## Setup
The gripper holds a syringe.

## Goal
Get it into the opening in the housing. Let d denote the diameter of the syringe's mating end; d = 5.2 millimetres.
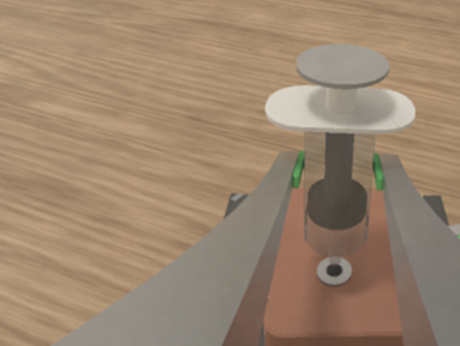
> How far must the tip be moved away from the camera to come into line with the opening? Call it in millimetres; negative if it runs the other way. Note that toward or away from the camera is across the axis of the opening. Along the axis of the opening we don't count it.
+2.2

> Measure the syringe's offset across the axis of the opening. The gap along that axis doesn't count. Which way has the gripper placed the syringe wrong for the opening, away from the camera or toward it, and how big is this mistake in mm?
Toward the camera, 2.2 mm.

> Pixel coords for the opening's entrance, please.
[334, 270]

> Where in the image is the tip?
[334, 261]

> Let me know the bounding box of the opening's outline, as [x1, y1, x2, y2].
[326, 263, 342, 277]

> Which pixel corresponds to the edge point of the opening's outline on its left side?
[325, 270]

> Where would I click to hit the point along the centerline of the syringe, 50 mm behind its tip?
[339, 152]

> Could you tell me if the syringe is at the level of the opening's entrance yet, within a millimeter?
no

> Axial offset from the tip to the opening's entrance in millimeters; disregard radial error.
6.9 mm

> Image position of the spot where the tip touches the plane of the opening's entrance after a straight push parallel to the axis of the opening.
[334, 274]
